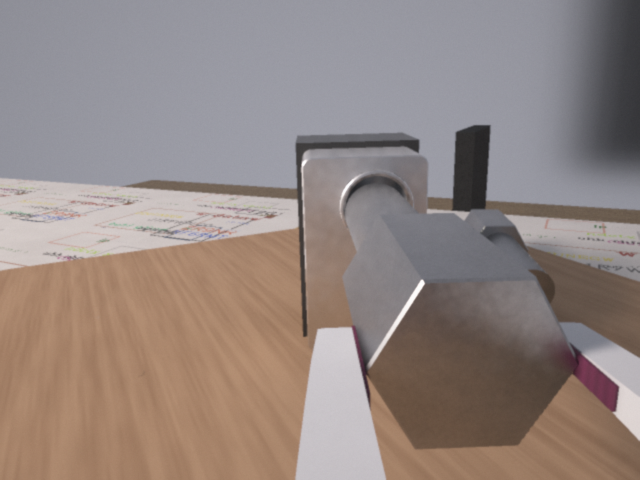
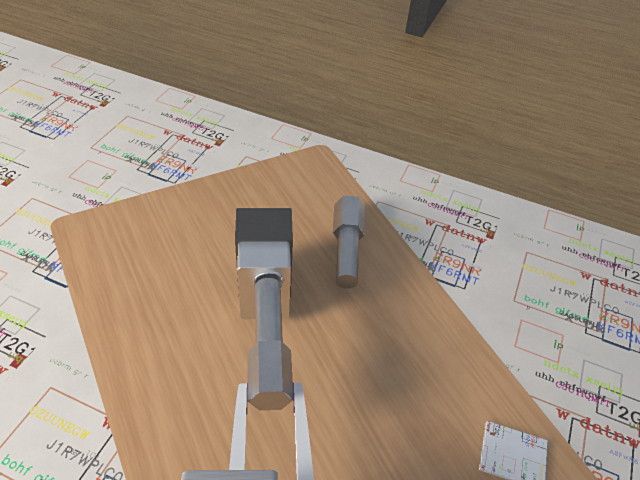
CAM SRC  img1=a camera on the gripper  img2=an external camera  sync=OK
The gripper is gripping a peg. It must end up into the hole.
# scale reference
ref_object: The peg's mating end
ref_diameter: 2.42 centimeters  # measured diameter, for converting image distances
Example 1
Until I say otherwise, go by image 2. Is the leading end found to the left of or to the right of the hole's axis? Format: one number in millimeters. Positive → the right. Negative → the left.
-0.9
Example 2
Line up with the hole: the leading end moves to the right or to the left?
Right
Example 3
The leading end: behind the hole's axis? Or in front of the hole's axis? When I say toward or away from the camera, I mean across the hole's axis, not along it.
Behind
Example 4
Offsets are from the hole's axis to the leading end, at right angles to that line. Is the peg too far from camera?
Yes
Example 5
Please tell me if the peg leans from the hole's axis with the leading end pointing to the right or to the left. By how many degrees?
Left, 1°
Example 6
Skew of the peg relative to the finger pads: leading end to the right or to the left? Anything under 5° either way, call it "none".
none
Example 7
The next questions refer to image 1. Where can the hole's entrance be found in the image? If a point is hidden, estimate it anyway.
[377, 207]
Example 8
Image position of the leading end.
[375, 213]
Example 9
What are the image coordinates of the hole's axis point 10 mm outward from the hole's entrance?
[380, 213]
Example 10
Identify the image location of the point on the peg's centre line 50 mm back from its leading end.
[398, 250]
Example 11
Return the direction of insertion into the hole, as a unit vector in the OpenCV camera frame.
[-0.02, -0.27, 0.96]
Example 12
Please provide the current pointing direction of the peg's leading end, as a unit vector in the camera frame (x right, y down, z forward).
[-0.04, -0.27, 0.96]
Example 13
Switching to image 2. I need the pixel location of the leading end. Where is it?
[267, 285]
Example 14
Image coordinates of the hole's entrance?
[268, 282]
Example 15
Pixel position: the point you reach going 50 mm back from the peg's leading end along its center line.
[268, 329]
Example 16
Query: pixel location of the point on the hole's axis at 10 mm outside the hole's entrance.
[268, 290]
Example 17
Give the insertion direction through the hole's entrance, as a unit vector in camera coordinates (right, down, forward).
[-0.06, -0.74, 0.67]
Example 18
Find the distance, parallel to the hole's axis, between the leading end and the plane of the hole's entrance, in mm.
2.5 mm
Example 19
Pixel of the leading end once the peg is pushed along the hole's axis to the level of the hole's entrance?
[267, 283]
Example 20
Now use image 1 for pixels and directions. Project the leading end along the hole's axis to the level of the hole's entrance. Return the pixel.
[374, 211]
